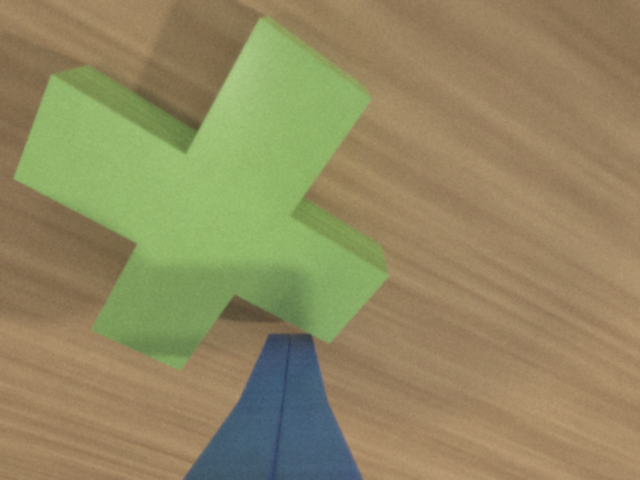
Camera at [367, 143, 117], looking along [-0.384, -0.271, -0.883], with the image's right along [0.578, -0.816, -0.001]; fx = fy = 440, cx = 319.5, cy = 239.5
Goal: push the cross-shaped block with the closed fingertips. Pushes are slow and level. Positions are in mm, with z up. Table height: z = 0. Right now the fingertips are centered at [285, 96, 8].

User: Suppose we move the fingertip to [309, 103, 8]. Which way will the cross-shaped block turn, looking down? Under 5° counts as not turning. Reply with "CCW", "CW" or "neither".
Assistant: CCW

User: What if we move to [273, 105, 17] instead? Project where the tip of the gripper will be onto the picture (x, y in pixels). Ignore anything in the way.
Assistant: [241, 372]
